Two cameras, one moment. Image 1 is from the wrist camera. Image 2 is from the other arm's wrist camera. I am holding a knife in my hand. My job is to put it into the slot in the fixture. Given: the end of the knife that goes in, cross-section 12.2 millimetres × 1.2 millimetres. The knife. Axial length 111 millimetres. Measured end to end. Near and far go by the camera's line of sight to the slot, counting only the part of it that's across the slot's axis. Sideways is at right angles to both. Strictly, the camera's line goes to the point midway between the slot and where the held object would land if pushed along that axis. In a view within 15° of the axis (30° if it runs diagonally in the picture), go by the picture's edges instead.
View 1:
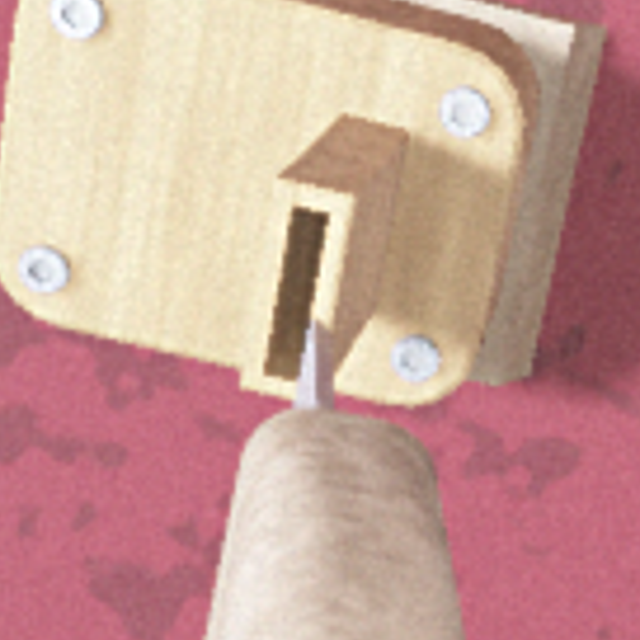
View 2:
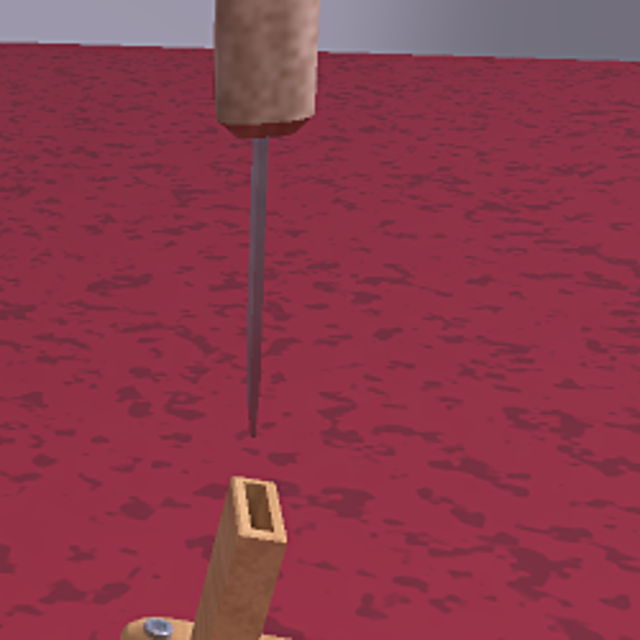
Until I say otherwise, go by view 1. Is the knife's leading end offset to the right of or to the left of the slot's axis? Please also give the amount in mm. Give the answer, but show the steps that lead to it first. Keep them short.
Leading end at (303, 376), slot at (295, 295)
Gap along the axis ≈ 10.6 mm
Pushed straight in, it lands at (330, 337)
Its miss has a component of 30.4 px to the right
Scale that way ≈ 12.89 px/mm
Offset = 30.4 / 12.89 = 2.4 mm
=> Right, 2.4 mm
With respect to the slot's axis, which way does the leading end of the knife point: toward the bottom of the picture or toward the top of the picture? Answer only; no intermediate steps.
Up
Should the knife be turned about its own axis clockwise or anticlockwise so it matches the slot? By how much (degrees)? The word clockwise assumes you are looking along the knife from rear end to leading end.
Anticlockwise, 1°
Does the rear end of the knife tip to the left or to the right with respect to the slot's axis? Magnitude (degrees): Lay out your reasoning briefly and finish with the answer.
Leading end at (303, 376)
30 mm back along its center line: (307, 535)
If it were straight, that would be at (206, 521)
The difference has a component of 97.1 px to the right
At about 16.72 px/mm, that's 97.1 / 16.72 = 5.8 mm
Its rear end leans asin(5.8 / 30) = 11° that way, so its leading end points to the left
=> Right, 11°
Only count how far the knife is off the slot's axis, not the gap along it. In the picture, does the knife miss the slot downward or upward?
It misses downward in the picture.
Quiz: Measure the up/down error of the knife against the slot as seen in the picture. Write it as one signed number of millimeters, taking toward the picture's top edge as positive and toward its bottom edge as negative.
-3.4 mm
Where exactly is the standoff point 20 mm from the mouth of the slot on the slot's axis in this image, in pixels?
(238, 368)
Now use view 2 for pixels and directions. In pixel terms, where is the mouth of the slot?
(258, 506)
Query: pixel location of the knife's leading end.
(251, 422)
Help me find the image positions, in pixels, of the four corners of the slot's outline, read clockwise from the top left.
(243, 481), (265, 484), (274, 532), (251, 528)
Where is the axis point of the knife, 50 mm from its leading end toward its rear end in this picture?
(263, 21)
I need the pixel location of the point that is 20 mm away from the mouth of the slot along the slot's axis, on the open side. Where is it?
(295, 367)
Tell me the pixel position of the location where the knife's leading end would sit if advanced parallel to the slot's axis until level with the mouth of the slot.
(233, 493)
